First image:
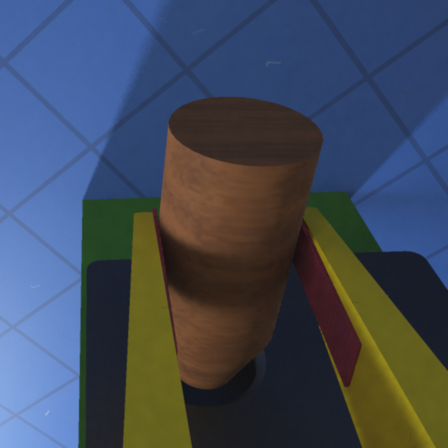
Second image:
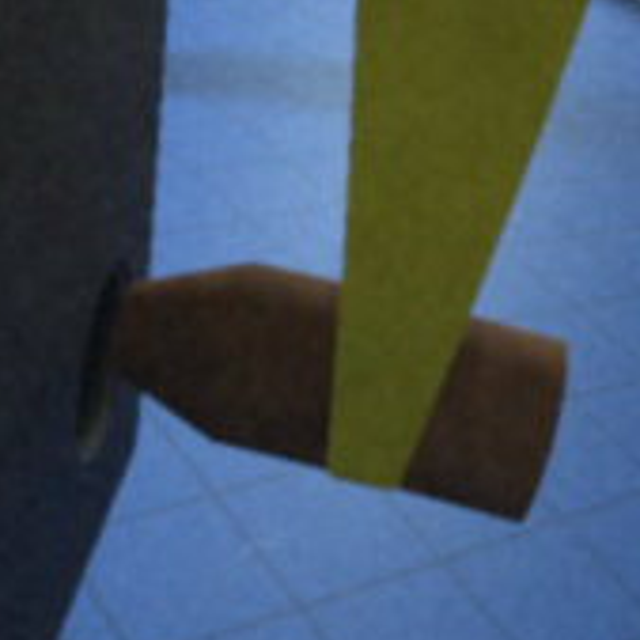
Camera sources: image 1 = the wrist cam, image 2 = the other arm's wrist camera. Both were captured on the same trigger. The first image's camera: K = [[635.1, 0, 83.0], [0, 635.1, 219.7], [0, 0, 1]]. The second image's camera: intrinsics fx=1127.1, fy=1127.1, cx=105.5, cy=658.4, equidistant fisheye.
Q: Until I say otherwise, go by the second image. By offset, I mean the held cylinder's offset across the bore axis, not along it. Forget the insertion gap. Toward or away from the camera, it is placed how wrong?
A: Too much toward the camera
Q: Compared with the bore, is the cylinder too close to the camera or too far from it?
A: Too close
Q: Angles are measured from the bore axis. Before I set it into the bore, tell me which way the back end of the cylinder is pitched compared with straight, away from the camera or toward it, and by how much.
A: Toward the camera by 3°
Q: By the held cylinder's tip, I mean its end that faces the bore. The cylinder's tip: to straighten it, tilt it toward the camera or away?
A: Toward, by 3°.
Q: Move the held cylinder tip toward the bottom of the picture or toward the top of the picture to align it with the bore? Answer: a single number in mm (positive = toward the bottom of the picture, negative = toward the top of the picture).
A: 5.3
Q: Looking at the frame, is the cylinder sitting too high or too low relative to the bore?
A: Too high
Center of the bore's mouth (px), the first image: (199, 354)
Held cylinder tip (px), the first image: (202, 366)
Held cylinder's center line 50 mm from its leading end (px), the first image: (234, 186)
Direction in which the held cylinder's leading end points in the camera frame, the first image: [-0.01, 0.82, 0.58]
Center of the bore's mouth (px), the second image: (106, 360)
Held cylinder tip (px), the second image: (125, 328)
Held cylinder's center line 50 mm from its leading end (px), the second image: (459, 409)
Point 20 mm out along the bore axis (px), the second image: (236, 385)
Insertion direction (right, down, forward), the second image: [-0.96, -0.23, 0.14]
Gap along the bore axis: 2.6 mm
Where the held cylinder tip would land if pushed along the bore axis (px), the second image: (108, 324)
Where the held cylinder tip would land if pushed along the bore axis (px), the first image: (201, 373)
